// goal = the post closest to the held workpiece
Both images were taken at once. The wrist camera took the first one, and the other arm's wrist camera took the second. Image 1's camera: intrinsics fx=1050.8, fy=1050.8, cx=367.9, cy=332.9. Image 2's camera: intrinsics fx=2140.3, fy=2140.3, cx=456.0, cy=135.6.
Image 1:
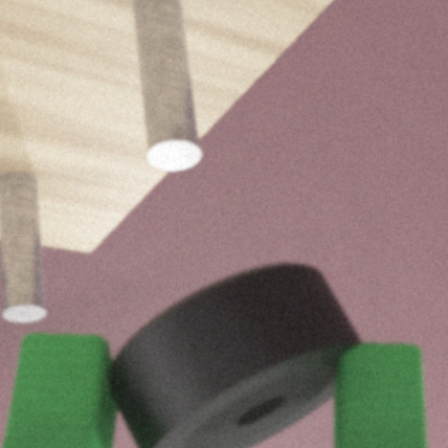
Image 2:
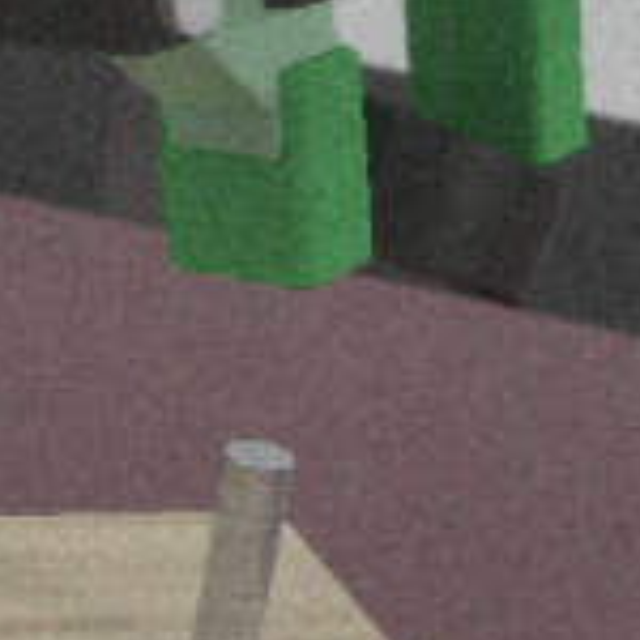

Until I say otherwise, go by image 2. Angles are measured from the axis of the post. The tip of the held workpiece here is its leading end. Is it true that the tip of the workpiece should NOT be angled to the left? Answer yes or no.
yes
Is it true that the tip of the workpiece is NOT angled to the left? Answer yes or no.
no
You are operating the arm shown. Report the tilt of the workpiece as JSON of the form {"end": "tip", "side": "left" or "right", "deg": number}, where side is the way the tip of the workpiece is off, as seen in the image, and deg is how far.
{"end": "tip", "side": "left", "deg": 10.9}
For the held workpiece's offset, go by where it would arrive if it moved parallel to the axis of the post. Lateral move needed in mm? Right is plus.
-6 mm
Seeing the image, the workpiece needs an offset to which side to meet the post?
The left
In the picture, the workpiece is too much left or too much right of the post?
Too much right
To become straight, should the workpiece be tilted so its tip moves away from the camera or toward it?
It should be tilted so its tip moves away from the camera.
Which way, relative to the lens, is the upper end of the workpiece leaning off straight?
Away from the lens
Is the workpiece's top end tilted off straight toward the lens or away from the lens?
Away from the lens, 17.1 degrees.
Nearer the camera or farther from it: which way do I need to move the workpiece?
Farther from it.
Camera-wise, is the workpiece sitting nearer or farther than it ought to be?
nearer
